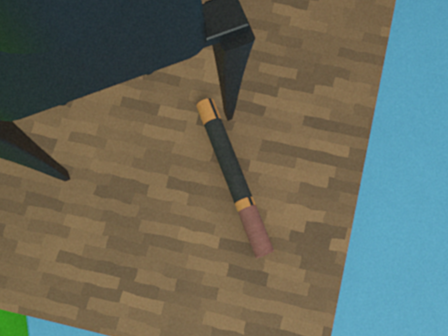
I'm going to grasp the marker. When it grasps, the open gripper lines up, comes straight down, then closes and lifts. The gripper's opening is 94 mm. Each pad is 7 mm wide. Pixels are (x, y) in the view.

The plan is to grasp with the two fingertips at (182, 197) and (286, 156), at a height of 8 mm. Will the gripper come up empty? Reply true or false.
false
